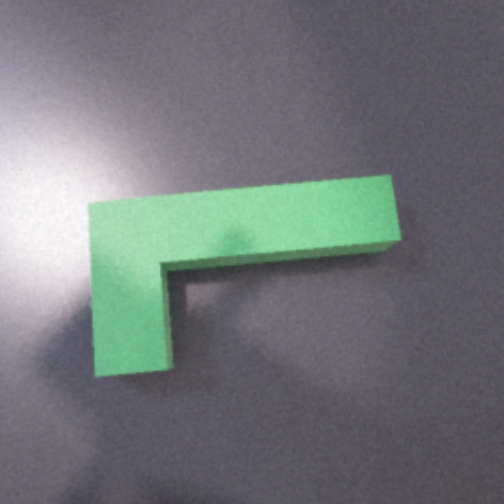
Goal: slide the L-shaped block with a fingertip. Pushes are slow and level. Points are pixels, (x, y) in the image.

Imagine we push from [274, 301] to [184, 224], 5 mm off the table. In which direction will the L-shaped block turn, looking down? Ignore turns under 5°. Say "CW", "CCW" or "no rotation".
CCW
